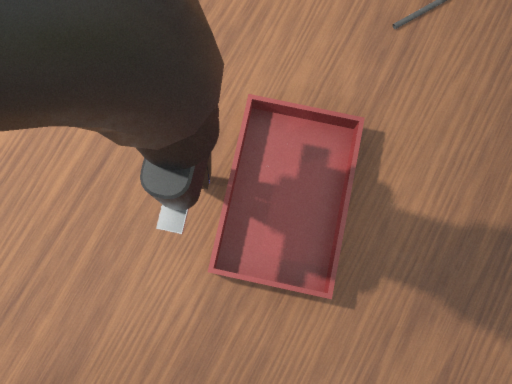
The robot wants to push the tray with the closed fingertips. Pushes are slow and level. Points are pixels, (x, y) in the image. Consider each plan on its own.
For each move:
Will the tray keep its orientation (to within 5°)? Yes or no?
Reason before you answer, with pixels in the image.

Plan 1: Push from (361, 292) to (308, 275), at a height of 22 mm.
Center of mass: (287, 196)
Looking along the push, its line passes 60 mm left of the center of mass.
Pushing on the left turns it clockwise.
Answer: No

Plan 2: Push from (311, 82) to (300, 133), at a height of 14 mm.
Center of mass: (287, 196)
Looking along the push, its line passes 1 mm left of the center of mass.
That leaves almost no lever to turn it.
Answer: Yes
